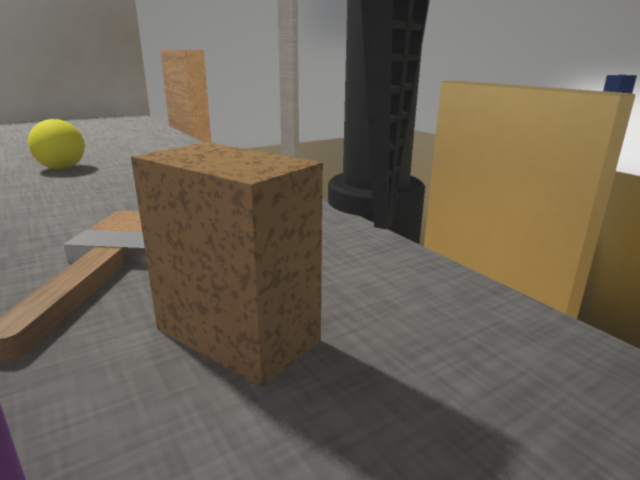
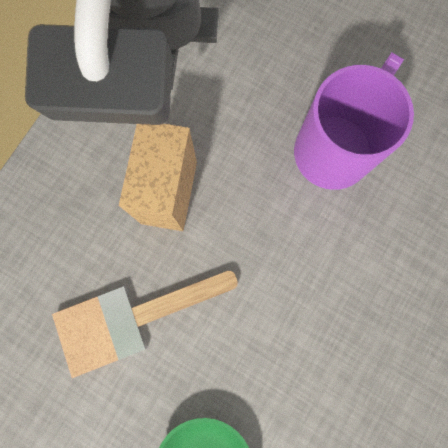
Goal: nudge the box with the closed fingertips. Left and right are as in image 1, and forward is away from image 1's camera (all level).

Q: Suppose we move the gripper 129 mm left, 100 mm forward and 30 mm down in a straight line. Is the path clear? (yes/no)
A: no
